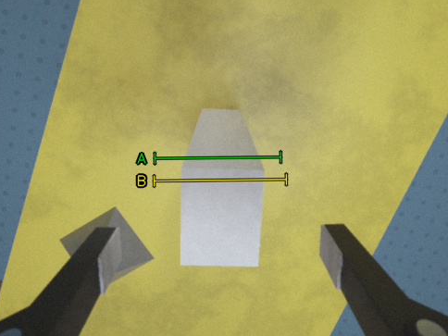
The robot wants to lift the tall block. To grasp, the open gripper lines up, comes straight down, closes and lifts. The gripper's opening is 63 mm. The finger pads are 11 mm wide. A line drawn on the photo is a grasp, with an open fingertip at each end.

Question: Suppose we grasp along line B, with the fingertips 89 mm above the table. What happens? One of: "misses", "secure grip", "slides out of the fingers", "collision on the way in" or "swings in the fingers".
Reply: secure grip
